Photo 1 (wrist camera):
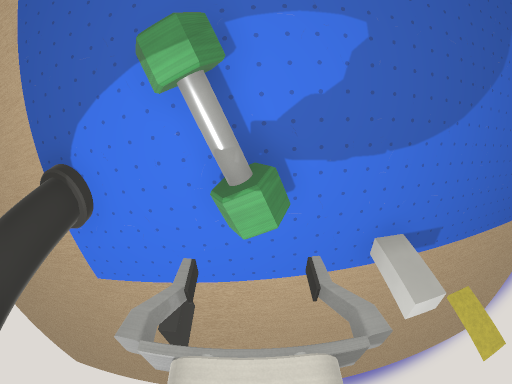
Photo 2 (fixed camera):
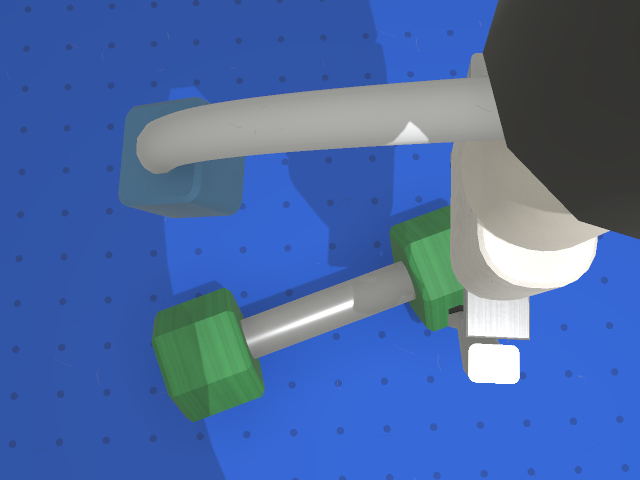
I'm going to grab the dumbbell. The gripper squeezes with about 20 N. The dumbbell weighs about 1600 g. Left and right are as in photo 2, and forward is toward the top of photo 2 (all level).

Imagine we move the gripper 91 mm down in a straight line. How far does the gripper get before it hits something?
About 85 mm
